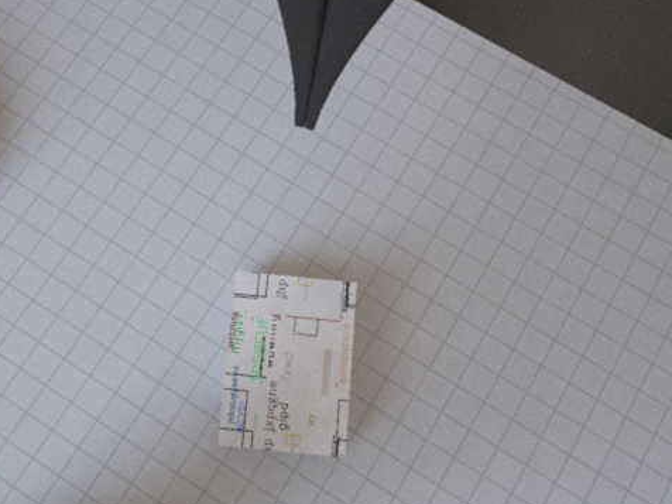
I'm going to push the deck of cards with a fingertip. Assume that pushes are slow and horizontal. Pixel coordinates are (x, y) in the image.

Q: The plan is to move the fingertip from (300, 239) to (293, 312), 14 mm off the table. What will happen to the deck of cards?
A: It slides along with almost no turn.
